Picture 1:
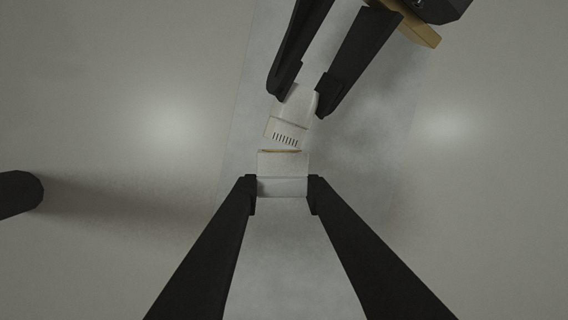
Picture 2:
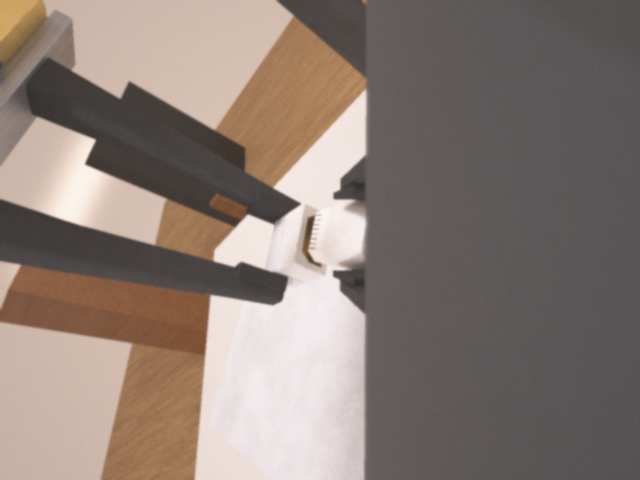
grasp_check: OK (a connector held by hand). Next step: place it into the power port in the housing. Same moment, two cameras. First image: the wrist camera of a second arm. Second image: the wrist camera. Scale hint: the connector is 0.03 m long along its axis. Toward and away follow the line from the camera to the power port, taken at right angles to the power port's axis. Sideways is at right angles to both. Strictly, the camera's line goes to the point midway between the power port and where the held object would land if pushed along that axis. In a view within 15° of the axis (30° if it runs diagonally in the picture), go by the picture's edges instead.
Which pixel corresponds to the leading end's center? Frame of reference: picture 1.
x=281, y=142

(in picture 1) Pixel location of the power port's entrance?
x=282, y=150

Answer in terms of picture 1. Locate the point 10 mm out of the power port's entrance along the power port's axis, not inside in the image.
x=282, y=132

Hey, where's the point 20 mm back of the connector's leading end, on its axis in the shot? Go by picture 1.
x=294, y=106

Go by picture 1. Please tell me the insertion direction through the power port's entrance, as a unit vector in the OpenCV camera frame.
[-0.02, 0.98, 0.18]

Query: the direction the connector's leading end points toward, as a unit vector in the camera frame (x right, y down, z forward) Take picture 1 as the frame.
[-0.33, 0.94, 0.09]

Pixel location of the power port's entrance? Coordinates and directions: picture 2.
x=315, y=238

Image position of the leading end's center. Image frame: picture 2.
x=321, y=234

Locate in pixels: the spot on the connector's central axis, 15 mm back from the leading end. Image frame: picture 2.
x=347, y=234

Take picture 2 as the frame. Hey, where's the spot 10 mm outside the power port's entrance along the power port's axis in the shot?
x=331, y=230

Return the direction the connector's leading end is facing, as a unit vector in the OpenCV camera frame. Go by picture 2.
[-0.58, -0.01, 0.81]

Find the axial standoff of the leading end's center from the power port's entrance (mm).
4

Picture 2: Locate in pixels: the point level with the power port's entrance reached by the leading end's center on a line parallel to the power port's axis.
x=315, y=238

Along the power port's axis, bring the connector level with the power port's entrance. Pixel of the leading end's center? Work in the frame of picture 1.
x=281, y=150

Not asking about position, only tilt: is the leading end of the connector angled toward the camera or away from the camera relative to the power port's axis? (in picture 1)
toward

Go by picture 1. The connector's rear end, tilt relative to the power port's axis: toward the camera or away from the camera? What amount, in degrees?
4.9° away

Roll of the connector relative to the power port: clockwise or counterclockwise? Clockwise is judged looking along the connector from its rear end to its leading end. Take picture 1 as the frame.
counterclockwise

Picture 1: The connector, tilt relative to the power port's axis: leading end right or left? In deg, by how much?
18.1° left
